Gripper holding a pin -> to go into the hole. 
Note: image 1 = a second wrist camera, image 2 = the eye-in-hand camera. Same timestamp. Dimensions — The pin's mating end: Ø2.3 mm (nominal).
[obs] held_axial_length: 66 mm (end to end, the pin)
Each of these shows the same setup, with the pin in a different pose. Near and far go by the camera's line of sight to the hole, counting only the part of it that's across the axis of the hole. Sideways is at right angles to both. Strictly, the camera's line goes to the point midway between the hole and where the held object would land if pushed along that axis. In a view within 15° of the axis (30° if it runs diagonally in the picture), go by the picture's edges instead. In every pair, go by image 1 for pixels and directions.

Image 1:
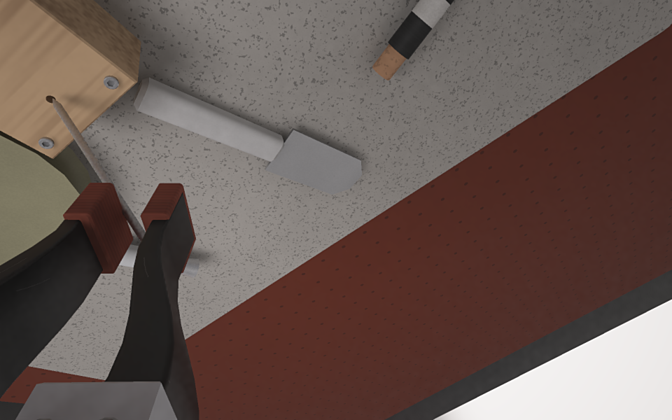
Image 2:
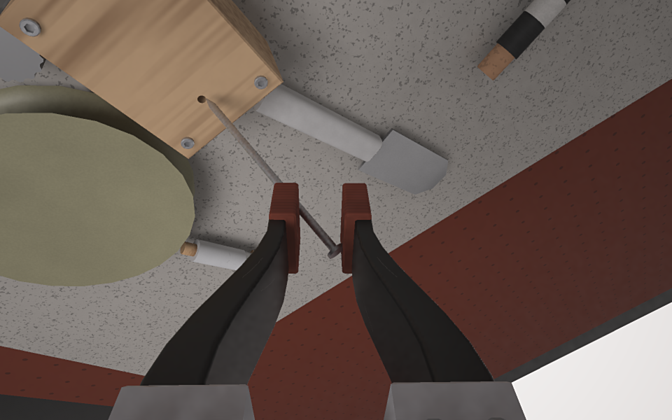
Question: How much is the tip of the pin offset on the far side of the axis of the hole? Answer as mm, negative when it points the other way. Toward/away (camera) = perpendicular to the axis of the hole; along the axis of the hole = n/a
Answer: -2
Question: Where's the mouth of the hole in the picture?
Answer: (50, 99)

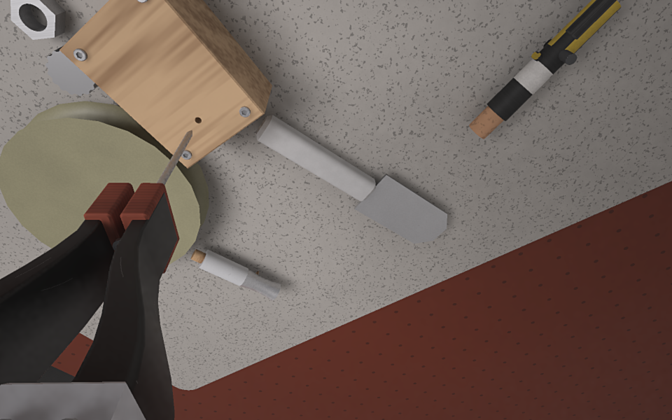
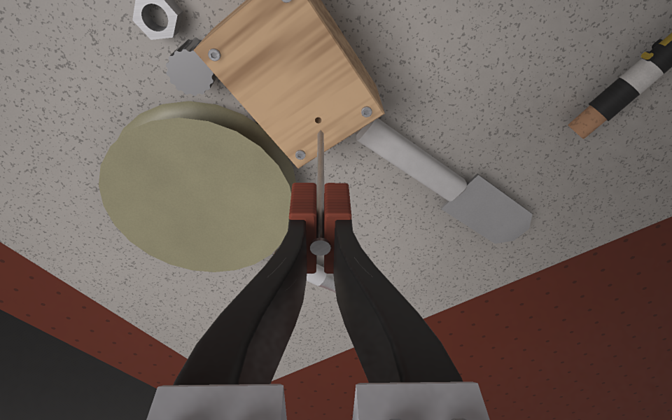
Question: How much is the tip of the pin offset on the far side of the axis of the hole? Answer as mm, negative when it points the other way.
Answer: -2
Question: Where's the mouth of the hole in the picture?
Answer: (198, 120)

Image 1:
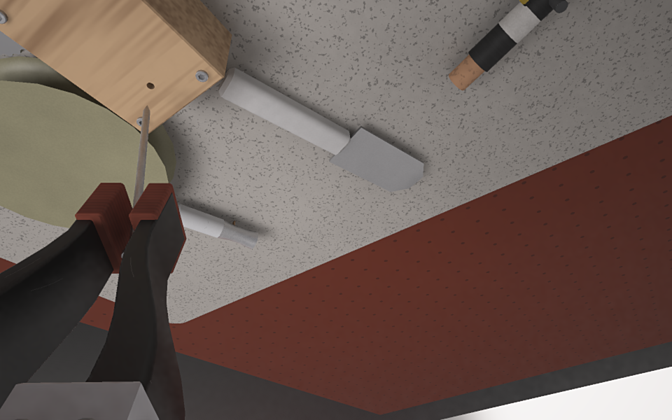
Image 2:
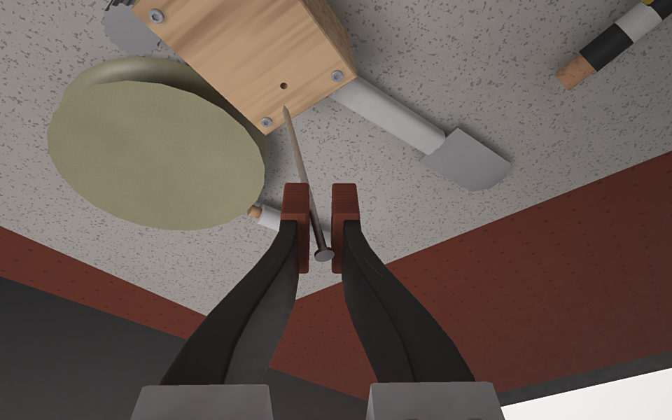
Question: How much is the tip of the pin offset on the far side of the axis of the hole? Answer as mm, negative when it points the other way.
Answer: 2
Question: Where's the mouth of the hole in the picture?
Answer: (150, 86)

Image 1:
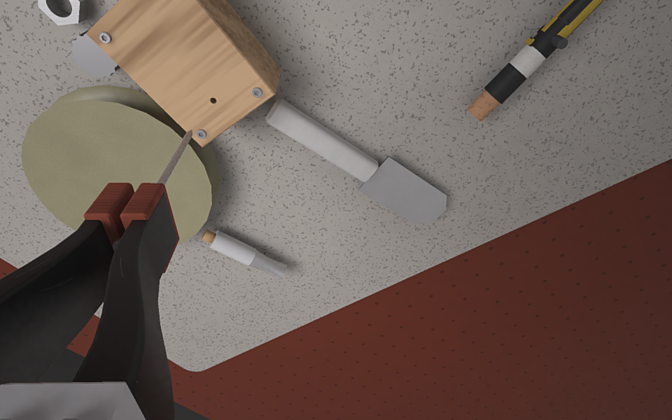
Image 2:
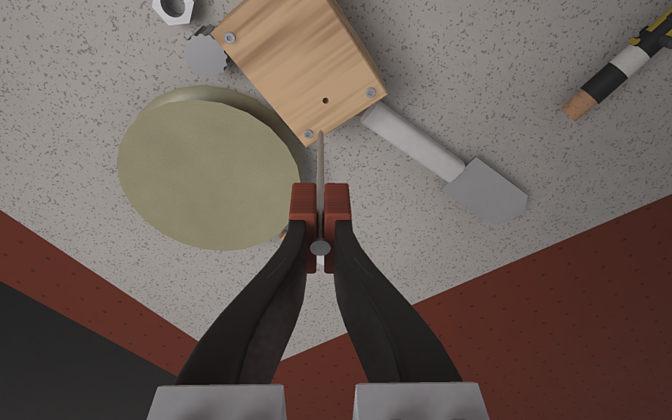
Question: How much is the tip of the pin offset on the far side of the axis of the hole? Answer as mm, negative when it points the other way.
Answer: 1
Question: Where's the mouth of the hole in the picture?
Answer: (213, 100)

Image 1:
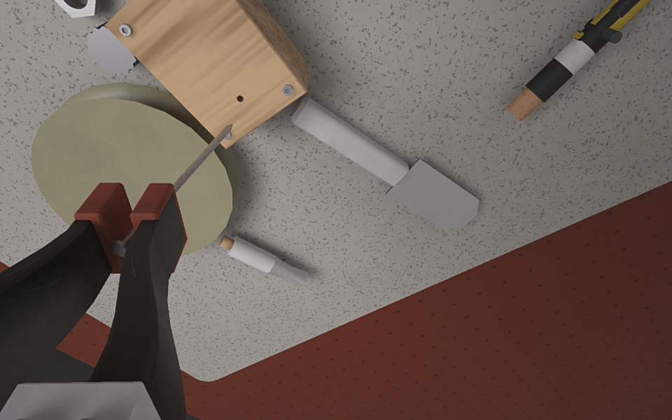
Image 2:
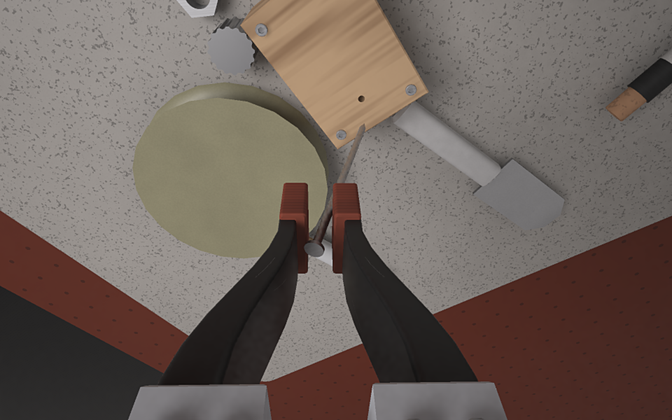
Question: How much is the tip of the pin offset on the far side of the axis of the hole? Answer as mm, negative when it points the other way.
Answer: 2
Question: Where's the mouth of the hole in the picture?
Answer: (240, 98)
